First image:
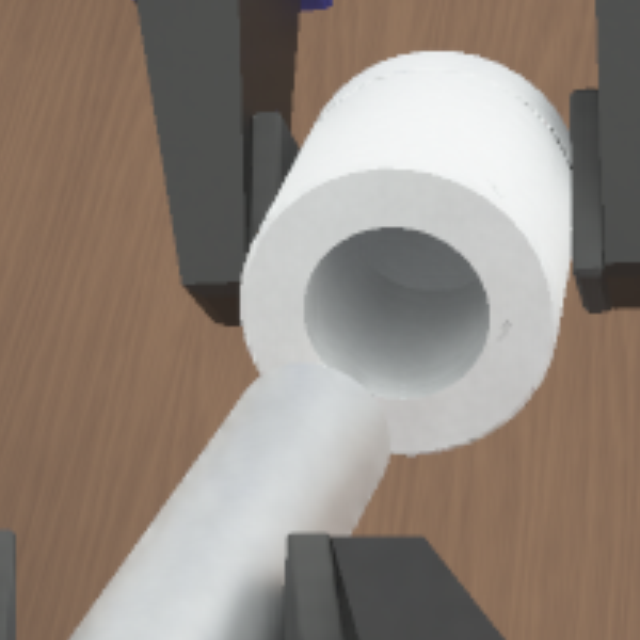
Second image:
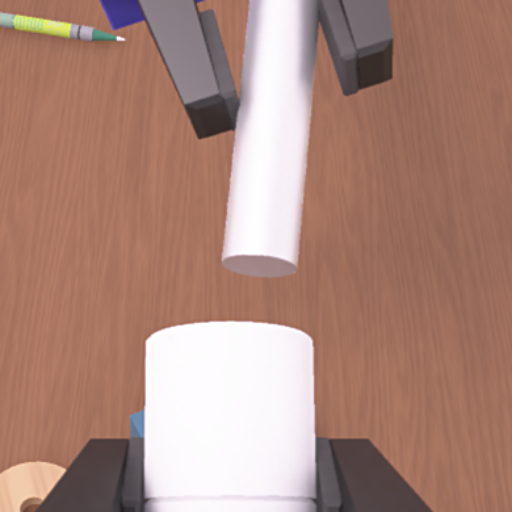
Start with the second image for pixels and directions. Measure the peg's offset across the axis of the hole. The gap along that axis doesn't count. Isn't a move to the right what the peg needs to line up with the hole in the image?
No
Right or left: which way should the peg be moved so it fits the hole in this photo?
left
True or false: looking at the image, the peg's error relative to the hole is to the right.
True
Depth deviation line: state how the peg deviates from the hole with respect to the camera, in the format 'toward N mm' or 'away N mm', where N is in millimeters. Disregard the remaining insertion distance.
away 3.7 mm
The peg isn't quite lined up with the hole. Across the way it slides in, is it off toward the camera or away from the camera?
away
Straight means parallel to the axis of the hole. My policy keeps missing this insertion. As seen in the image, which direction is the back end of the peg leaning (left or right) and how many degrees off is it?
Right, 6 degrees
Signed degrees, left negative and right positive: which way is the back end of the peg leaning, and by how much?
+6°
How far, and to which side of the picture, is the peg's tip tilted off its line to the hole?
6° to the left
